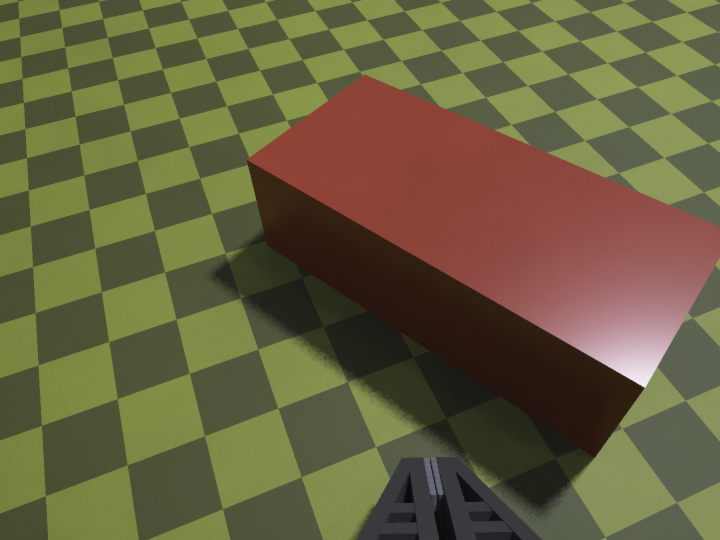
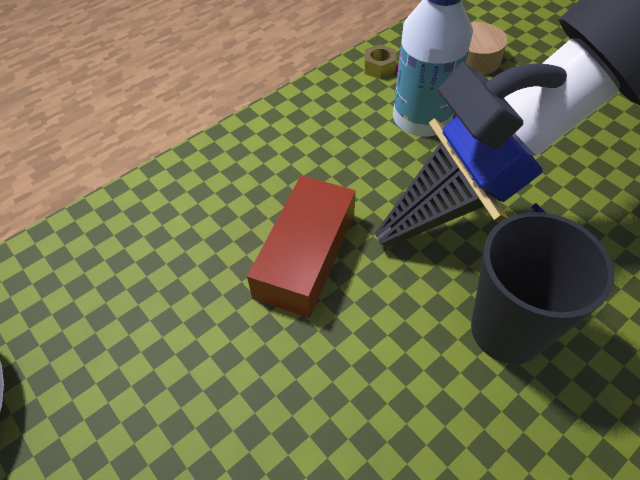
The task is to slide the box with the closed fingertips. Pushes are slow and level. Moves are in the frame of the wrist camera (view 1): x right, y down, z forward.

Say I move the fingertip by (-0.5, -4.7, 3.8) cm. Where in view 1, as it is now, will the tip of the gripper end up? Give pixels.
(394, 257)

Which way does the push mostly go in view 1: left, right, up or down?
up

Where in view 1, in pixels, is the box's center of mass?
(464, 240)

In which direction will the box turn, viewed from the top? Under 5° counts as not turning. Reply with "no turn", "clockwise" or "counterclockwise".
clockwise
